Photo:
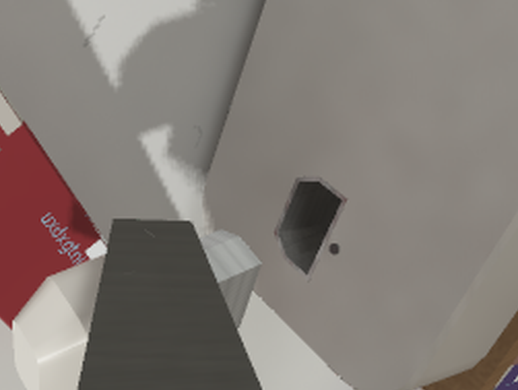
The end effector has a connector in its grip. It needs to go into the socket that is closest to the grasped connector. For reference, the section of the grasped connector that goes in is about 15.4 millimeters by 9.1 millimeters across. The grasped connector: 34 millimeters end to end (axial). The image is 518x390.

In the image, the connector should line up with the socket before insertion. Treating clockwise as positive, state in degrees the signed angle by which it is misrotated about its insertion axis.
+8°

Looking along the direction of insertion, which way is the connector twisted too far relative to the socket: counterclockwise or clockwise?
clockwise

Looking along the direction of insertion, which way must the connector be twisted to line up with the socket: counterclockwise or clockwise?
counterclockwise

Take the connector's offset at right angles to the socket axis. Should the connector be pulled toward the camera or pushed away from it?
pushed

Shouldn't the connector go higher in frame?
Yes

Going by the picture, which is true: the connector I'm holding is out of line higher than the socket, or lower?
lower

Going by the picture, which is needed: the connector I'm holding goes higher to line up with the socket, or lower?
higher

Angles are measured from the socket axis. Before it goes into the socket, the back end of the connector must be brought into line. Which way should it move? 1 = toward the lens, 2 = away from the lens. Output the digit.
1

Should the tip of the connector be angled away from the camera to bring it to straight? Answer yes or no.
yes

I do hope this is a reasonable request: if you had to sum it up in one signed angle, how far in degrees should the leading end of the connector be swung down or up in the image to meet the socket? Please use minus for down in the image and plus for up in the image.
-10°

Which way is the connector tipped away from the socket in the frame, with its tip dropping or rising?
rising

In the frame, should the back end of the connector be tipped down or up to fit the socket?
up
